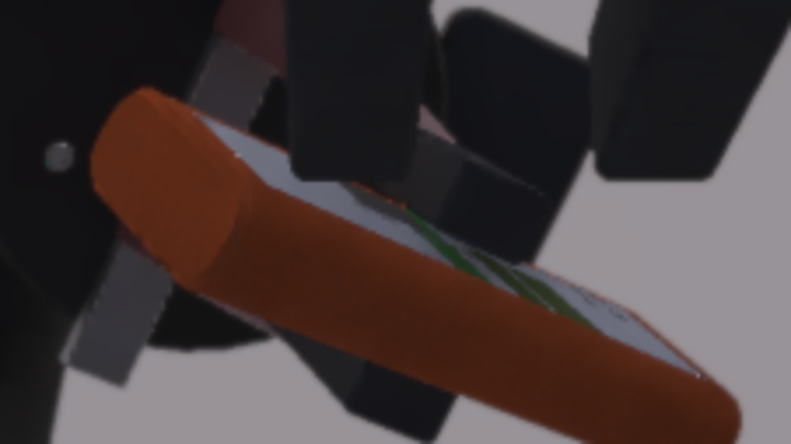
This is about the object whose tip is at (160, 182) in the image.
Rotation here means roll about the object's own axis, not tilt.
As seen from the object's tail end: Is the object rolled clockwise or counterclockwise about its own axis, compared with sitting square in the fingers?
Counterclockwise
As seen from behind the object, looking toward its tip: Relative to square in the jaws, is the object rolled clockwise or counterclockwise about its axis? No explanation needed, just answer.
Counterclockwise
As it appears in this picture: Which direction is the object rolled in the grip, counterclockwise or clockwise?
Clockwise
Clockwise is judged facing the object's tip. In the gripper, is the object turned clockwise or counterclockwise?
Clockwise
